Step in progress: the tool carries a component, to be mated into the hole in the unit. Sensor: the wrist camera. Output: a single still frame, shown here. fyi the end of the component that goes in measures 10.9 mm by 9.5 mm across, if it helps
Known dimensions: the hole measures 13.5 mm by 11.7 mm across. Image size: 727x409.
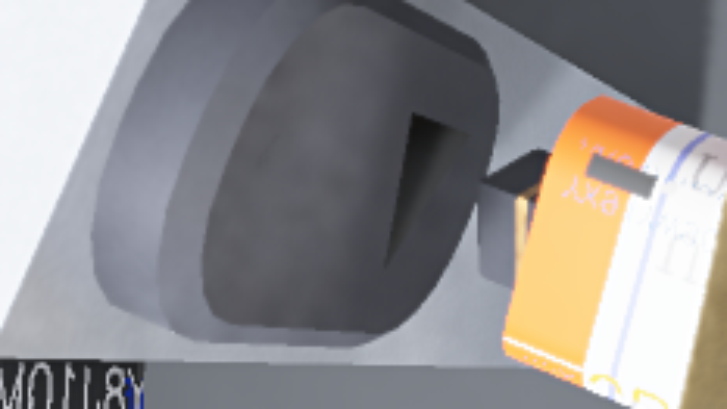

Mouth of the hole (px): (423, 172)
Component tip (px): (496, 200)
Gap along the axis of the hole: 0.47 cm
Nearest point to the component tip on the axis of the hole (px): (477, 193)
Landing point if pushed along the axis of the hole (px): (444, 179)
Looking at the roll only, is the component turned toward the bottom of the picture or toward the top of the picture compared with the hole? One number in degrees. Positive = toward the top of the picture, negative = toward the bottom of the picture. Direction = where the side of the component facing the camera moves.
-21
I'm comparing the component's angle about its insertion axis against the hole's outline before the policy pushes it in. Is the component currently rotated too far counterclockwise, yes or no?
Yes.
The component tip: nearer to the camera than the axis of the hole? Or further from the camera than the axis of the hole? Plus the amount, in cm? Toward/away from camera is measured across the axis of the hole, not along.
Further, 0.49 cm
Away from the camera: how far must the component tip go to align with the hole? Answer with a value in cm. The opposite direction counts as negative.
-0.49
